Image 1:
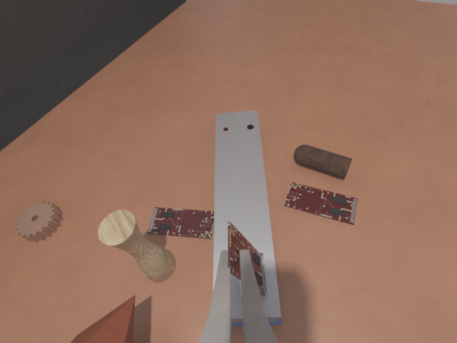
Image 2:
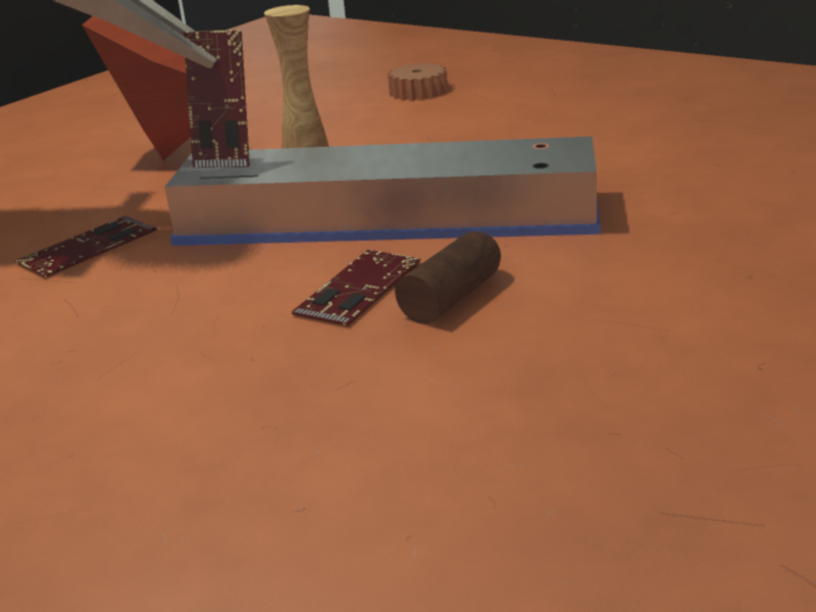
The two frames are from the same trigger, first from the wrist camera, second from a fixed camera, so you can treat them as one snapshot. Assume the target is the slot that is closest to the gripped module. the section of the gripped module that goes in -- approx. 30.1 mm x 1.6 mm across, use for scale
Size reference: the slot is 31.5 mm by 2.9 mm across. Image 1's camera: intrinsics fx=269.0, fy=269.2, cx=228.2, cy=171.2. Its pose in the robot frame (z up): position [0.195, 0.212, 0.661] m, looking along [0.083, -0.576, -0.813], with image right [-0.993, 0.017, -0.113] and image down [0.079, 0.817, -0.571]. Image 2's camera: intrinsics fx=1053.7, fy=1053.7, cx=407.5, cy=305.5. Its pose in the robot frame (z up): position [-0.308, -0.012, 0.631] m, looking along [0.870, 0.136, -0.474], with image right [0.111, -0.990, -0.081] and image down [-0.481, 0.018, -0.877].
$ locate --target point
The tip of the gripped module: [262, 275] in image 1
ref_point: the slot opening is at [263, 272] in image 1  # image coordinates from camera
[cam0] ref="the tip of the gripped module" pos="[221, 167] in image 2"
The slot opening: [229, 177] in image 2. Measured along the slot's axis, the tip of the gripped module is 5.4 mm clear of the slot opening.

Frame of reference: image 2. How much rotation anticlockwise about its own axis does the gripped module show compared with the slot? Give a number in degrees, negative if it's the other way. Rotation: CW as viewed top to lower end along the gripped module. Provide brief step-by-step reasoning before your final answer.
Across its lower end, its midline runs from [193, 167] to [249, 166]
Matched to the slot, that would run from [193, 167] to [249, 166]
So it's rolled about 0°
Answer: 0
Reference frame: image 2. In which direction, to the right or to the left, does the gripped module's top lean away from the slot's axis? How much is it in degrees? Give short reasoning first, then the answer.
Lower end at [221, 167]
50 mm back along its center line: [214, 68]
If it were straight, that would be at [204, 72]
The difference has a component of 10.9 px to the right
At about 2.01 px/mm, that's 10.9 / 2.01 = 5.4 mm
Its top leans asin(5.4 / 50) = 6° that way, so its lower end points to the left
Answer: right, 6°
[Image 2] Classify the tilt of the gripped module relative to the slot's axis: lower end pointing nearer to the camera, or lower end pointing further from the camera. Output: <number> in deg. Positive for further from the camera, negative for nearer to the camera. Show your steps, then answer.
If it were straight, the gripped module would be seen about 70° from end-on
It's seen about 85° from end-on
Its top leans 85 - 70 = 15° further from the camera, so its lower end points nearer to the camera
Answer: -15
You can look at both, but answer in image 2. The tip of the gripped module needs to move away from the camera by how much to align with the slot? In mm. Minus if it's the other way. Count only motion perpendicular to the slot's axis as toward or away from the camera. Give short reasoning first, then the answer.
Image 2: lower end at [221, 167], slot at [229, 177]
Image 1: lower end at [262, 275], slot at [263, 272]
Let g be the gap along the axis, d the offset away from image 2's camera, and s the offset to the right in image 2
s ≈ -3.1 mm
In image 2 it looks 5.5 mm out along the axis: 0.94 g + 0.35 d = 5.5
In image 1 it looks -0.2 mm across the axis (right is positive): -0.93 d - 0.37 s = -0.2
Solving: g = 5.3 mm, d = 1.4 mm
Answer: -1.4
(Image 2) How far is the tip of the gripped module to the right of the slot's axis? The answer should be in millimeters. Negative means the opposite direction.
-3.1
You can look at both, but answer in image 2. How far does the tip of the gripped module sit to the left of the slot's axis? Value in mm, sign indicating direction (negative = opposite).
+3.1
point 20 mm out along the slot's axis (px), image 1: [262, 265]
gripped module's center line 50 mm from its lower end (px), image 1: [240, 255]
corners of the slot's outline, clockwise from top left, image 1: [259, 253], [263, 252], [266, 293], [263, 293]
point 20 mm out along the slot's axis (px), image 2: [222, 140]
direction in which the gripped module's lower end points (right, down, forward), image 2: [0.03, 0.98, 0.22]
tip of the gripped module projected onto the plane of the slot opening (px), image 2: [222, 176]
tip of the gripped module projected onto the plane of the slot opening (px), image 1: [262, 276]
